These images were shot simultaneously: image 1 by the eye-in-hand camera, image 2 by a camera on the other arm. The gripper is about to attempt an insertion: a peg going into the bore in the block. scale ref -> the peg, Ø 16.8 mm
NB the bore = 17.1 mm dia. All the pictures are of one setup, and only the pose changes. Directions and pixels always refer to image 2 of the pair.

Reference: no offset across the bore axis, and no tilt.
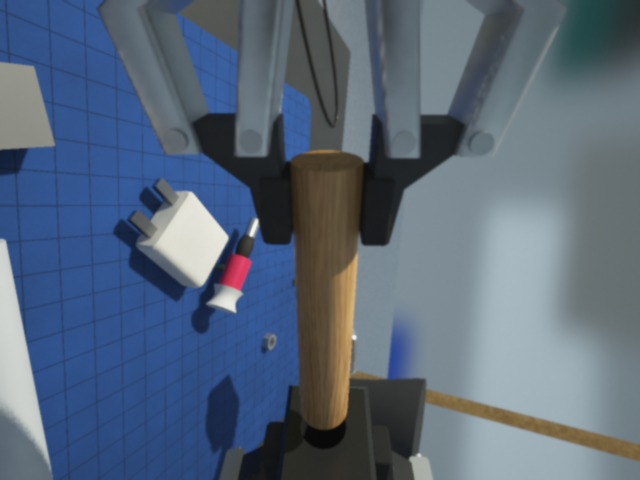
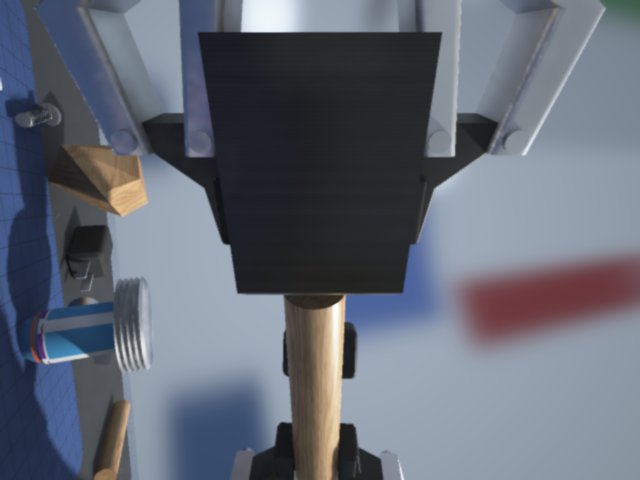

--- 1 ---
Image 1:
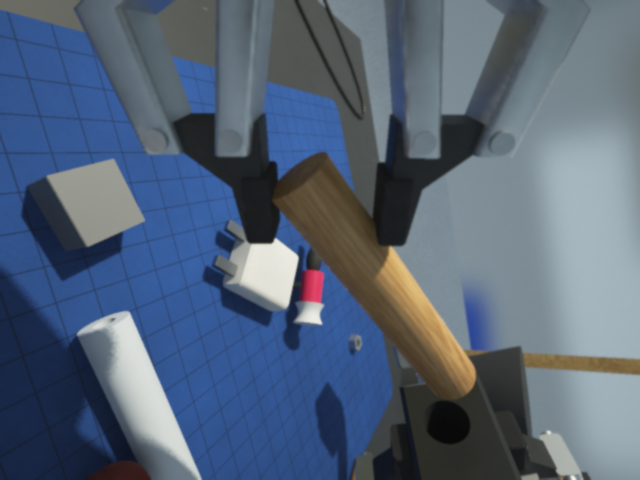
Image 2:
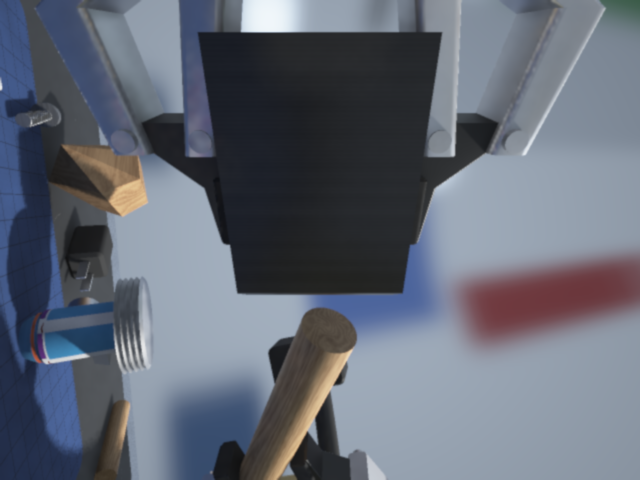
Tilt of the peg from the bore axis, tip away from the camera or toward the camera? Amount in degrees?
2 degrees toward
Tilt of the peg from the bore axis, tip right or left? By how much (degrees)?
18 degrees right
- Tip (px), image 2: [329, 329]
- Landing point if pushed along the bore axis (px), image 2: [330, 255]
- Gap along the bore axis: 24.6 mm

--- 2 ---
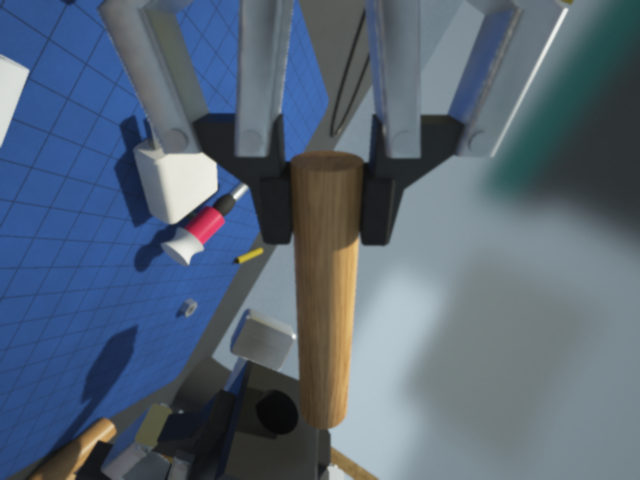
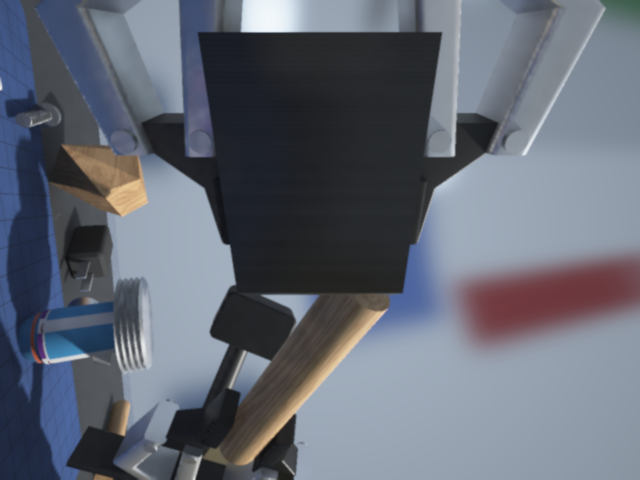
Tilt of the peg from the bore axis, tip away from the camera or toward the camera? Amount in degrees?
1 degree toward
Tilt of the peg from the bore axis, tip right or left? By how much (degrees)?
29 degrees right
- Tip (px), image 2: [363, 286]
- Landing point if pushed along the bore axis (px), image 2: [366, 252]
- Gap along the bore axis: 10.7 mm

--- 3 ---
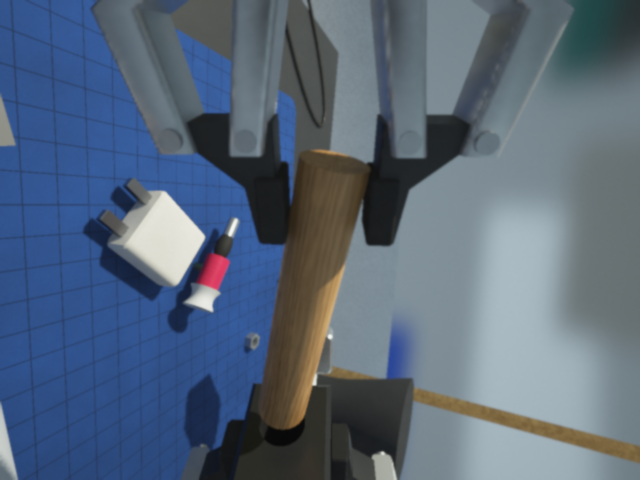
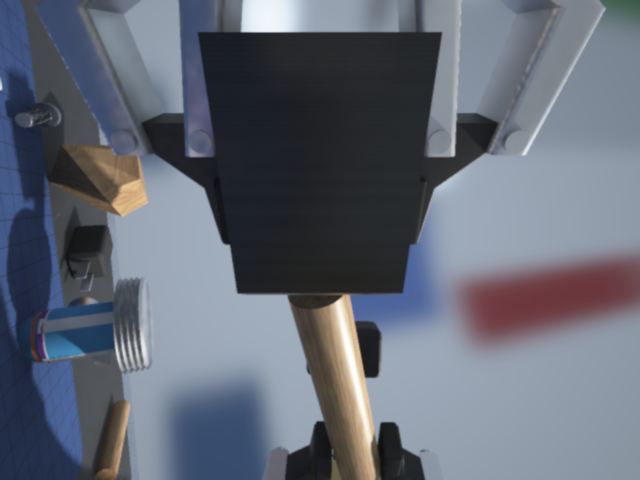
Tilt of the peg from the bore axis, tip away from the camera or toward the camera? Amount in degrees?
1 degree away
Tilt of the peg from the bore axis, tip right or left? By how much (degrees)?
11 degrees left
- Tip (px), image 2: [317, 288]
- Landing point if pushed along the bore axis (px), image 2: [316, 249]
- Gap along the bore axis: 12.5 mm

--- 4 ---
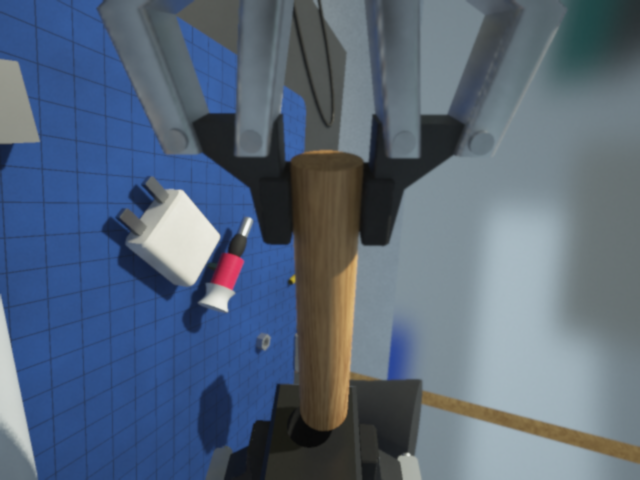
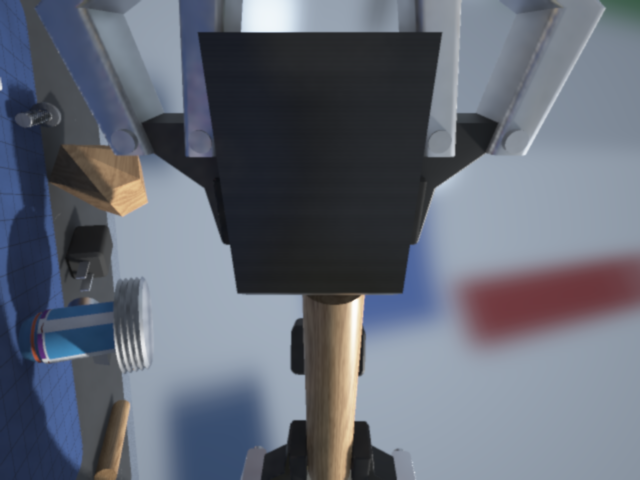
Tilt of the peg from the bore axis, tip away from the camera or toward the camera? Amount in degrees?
0 degrees
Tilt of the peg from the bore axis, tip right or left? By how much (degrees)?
0 degrees
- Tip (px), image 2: [333, 284]
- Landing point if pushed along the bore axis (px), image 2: [334, 253]
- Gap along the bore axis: 9.6 mm

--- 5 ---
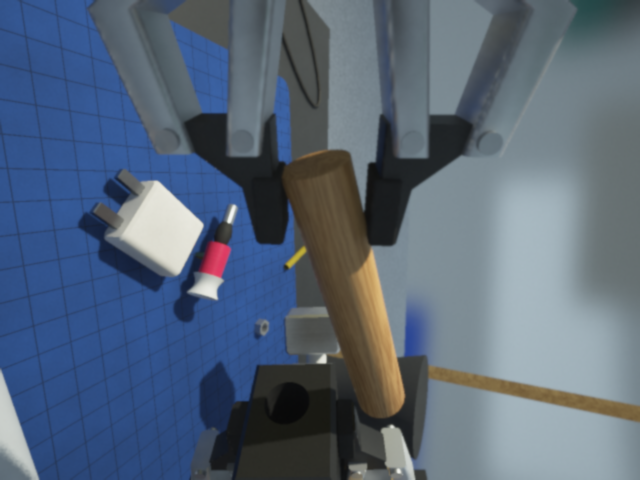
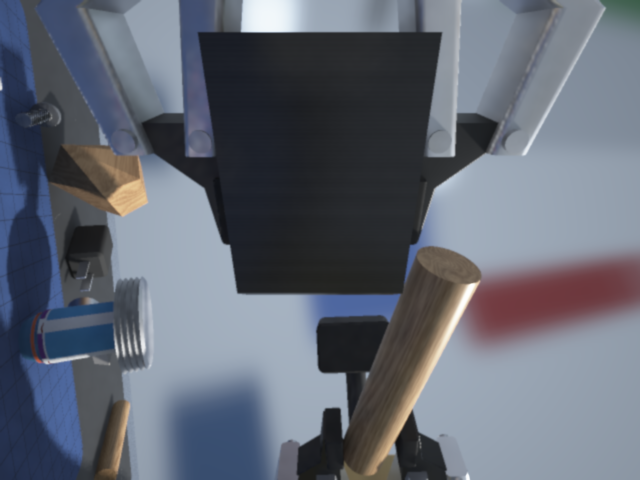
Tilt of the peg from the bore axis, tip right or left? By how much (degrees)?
11 degrees right
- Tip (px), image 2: [448, 263]
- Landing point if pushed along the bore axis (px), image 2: [451, 252]
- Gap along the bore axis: 3.5 mm
